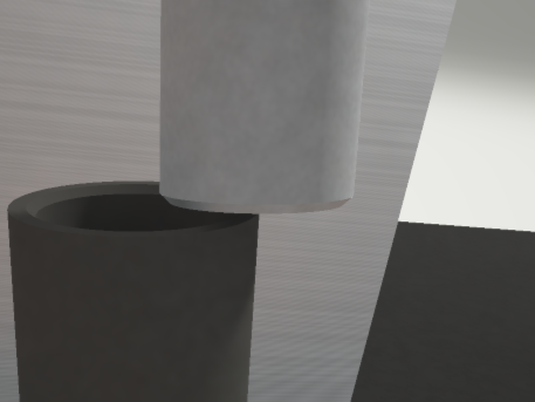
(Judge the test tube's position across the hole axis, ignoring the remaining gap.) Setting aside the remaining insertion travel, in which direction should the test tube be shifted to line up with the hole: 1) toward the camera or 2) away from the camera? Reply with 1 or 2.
2
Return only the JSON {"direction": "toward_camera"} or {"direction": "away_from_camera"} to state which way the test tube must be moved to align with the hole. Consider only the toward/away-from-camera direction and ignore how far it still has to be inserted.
{"direction": "away_from_camera"}
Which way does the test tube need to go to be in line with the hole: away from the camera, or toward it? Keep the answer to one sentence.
It needs to go away from the camera.
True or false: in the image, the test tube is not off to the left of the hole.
True
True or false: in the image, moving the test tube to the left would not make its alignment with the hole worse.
True
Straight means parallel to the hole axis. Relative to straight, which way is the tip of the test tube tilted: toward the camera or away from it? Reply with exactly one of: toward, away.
toward
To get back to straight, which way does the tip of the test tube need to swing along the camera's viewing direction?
Away from the camera
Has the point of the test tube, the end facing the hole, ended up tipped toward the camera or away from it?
Toward the camera
